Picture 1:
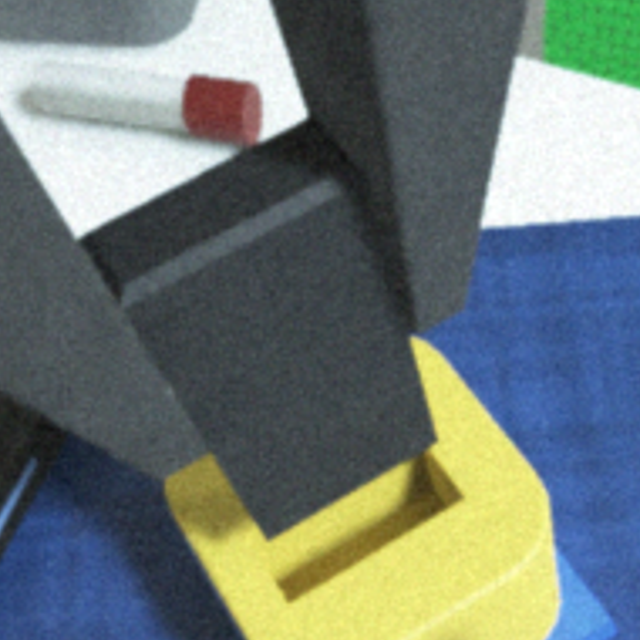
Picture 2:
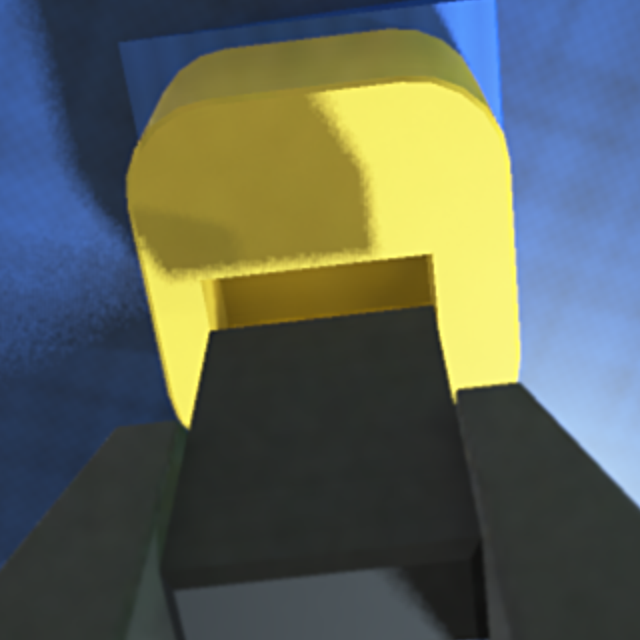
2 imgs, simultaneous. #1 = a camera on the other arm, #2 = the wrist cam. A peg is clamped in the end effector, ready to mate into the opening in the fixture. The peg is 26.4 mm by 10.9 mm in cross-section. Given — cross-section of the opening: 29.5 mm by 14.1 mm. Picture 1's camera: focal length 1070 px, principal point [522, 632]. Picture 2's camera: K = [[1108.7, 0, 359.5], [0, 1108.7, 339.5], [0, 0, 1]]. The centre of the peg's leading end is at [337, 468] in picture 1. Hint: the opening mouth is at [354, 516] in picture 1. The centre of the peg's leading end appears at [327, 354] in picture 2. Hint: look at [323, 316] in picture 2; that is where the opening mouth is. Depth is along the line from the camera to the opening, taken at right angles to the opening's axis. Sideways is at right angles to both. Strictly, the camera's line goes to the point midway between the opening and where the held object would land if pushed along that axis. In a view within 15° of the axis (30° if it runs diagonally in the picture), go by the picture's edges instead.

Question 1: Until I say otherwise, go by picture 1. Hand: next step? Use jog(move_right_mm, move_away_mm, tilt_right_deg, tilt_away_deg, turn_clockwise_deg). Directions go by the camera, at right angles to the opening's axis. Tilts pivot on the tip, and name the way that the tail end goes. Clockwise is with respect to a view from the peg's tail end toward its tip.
jog(-0.4, -0.5, 0, 0, 0)
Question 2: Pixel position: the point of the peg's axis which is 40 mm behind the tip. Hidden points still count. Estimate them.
[240, 249]
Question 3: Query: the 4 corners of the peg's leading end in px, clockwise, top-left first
[245, 491], [397, 404], [429, 445], [273, 536]
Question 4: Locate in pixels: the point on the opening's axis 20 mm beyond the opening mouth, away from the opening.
[318, 435]
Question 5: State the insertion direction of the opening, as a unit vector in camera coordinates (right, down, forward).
[0.09, 0.41, 0.91]
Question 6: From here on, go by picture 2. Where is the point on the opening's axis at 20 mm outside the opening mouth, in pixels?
[323, 393]
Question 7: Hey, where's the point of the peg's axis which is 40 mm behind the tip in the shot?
[328, 565]
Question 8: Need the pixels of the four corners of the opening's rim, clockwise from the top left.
[200, 280], [432, 253], [441, 351], [219, 377]
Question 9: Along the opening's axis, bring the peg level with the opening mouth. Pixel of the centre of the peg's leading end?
[326, 313]
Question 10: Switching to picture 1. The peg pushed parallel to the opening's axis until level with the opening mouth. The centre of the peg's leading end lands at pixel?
[356, 512]
